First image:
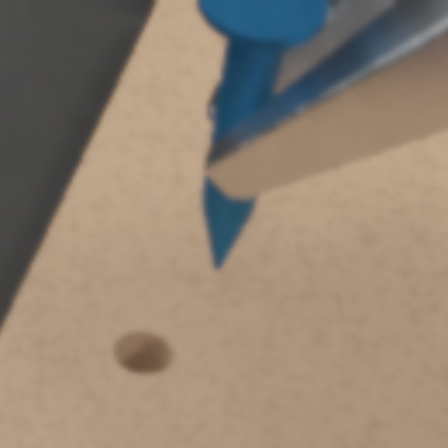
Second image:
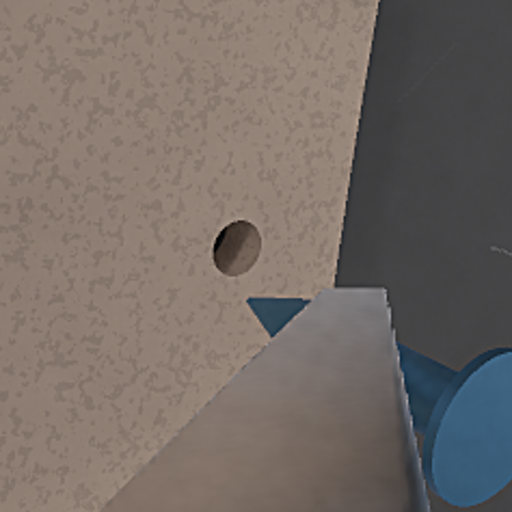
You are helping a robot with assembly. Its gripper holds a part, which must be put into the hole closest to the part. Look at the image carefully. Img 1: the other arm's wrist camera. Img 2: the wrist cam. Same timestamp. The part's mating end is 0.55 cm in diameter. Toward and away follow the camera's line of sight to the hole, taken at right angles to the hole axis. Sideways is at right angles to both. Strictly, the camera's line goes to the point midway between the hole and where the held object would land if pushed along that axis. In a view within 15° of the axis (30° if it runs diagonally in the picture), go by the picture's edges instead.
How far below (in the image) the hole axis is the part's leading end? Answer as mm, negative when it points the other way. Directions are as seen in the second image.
4.1

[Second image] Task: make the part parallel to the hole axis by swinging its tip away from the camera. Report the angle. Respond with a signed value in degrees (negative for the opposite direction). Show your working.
If it were straight, the part would be seen about 38° from end-on
It's seen about 38° from end-on
Its tail end leans 38 - 38 = 0°
Answer: 0

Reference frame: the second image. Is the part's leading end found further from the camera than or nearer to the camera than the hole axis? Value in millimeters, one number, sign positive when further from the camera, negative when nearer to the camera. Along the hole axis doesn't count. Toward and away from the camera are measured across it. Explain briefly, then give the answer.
The second image: tip at [250, 300], hole at [237, 248]
The first image: tip at [217, 267], hole at [143, 352]
Let g be the gap along the axis, d the offset away from the second image's camera, and s the offset downward in the second image
s ≈ 4.1 mm
In the second image it looks 3.3 mm out along the axis: 0.59 g + 0.81 d - 0.03 s = 3.3
In the first image it looks 6.1 mm across the axis (right is positive): -0.81 d + 0.59 s = 6.1
Solving: g = 12.0 mm, d = -4.5 mm
Answer: -4.5
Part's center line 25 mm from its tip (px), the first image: [253, 56]
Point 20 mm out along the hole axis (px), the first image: [165, 197]
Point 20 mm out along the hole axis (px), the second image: [352, 304]
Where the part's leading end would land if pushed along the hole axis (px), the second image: [189, 266]
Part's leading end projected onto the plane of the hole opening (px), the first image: [202, 357]
